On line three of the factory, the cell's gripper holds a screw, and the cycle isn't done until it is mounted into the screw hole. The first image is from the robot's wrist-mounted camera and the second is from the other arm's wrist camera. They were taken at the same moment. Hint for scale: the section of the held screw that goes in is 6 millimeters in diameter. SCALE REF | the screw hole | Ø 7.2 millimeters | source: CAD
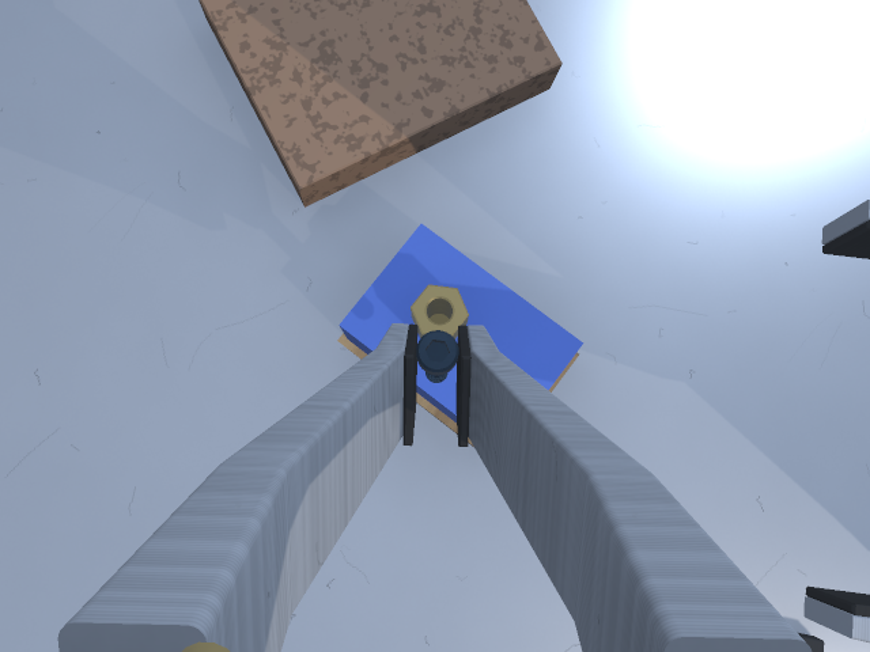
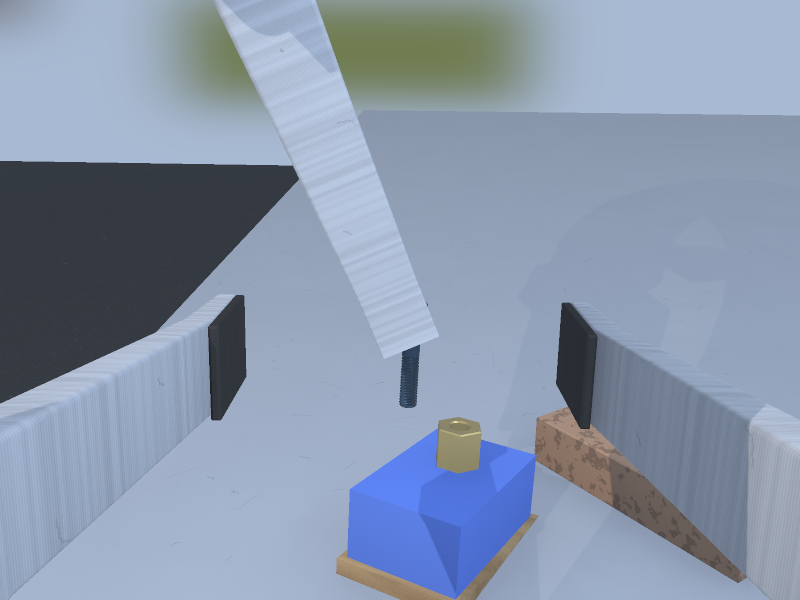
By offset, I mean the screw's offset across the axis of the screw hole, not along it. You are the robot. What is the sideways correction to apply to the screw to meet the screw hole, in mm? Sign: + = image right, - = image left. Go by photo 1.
+0.9 mm
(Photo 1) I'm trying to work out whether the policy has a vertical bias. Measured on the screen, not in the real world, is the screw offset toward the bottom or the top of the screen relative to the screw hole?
Bottom
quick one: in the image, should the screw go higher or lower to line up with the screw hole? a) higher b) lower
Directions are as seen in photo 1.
a
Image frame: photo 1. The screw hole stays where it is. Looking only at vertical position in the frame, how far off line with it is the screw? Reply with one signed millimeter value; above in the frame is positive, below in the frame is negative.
-18.0 mm
